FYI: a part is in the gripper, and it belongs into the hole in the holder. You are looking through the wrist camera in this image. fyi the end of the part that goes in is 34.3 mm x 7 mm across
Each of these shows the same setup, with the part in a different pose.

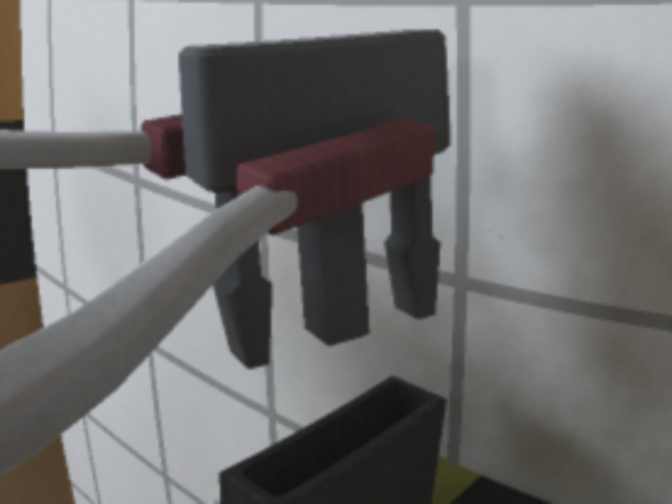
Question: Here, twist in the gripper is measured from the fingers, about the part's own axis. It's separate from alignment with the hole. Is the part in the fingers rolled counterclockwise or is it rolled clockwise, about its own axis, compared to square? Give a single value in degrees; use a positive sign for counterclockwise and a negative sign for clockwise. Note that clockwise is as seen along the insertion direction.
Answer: -14
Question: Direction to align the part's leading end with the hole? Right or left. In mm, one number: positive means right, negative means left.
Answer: +1.9
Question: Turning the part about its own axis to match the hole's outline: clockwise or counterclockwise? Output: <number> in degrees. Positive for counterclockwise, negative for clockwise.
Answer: +19
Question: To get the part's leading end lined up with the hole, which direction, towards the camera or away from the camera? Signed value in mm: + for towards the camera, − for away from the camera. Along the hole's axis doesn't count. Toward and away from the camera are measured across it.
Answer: +2.4
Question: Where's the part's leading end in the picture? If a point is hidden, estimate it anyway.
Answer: (336, 334)
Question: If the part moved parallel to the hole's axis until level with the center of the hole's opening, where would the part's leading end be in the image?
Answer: (331, 425)

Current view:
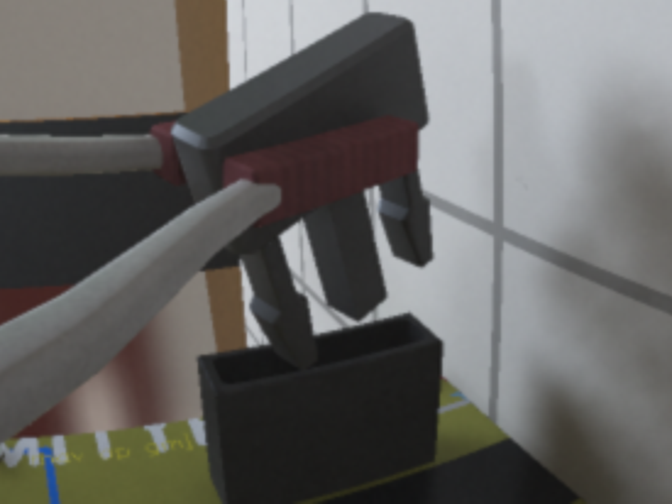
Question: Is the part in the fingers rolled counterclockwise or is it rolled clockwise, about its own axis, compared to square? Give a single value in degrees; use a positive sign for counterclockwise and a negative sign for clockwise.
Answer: 0
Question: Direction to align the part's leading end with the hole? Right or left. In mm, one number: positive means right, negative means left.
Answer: -5.7
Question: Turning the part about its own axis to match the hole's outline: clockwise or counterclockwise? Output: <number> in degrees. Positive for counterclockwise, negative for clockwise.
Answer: -20
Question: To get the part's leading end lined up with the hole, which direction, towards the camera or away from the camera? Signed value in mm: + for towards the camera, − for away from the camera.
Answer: +1.5
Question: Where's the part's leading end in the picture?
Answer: (358, 303)
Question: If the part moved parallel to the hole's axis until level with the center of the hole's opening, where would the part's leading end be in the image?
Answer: (357, 346)

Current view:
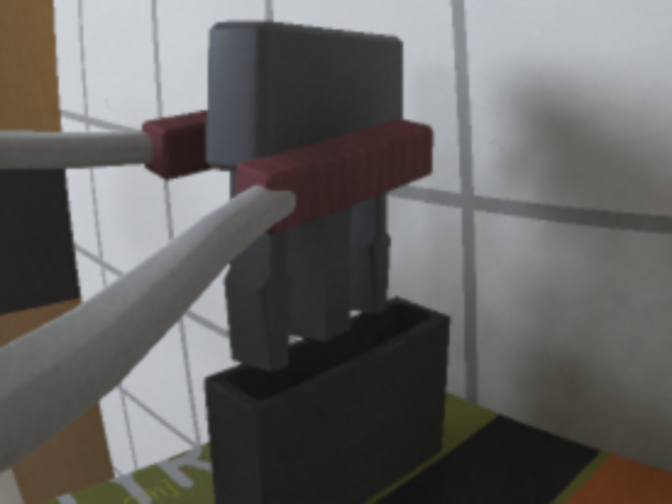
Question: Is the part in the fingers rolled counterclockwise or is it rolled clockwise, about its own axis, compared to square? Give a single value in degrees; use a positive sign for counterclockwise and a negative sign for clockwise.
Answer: +15
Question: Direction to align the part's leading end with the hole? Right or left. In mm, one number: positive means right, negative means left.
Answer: +2.8
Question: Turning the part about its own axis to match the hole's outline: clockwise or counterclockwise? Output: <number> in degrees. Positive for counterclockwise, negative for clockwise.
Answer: -16
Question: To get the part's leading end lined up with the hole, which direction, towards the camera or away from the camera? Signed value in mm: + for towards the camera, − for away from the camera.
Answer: -1.7
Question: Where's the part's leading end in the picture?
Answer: (316, 333)
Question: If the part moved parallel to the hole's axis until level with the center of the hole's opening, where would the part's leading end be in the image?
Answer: (317, 353)

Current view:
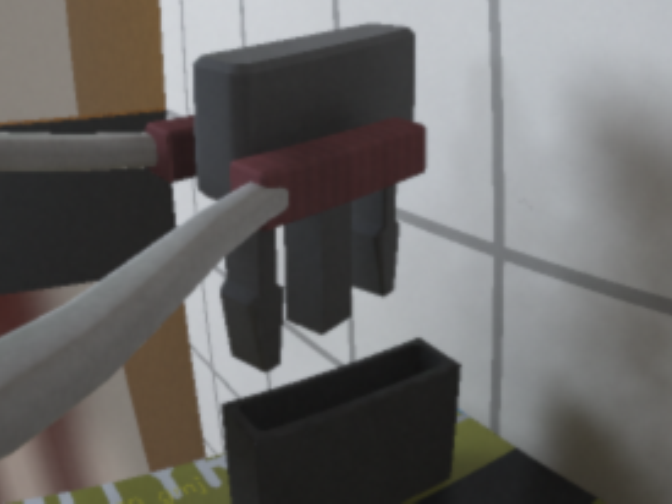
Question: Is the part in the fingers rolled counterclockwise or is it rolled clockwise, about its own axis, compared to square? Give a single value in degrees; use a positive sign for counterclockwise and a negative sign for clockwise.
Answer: +8
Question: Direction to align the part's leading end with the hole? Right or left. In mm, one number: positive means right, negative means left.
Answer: +4.1
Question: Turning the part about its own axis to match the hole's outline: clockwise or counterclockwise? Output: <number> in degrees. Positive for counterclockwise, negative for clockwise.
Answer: -20
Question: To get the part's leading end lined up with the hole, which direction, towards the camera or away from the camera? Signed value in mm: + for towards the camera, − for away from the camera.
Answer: -2.2
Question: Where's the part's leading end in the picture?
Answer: (319, 321)
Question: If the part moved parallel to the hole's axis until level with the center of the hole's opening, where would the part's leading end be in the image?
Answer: (320, 393)

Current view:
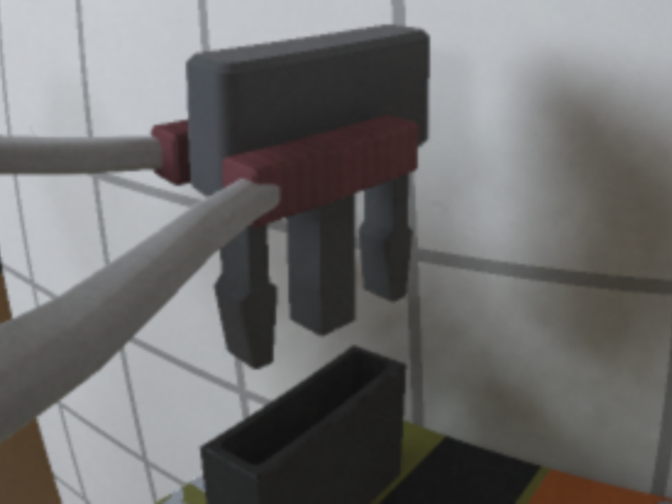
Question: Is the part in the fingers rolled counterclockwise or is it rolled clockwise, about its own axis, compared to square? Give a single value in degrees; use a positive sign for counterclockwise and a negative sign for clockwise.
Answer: 0
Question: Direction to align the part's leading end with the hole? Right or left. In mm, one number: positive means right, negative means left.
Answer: -1.8
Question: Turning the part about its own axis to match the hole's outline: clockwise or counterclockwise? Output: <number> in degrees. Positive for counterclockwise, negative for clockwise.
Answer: +9
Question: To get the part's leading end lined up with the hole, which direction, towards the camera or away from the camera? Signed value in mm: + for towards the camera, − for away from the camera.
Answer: -1.3
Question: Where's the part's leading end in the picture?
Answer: (322, 322)
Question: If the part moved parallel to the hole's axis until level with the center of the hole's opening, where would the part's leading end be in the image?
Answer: (322, 408)
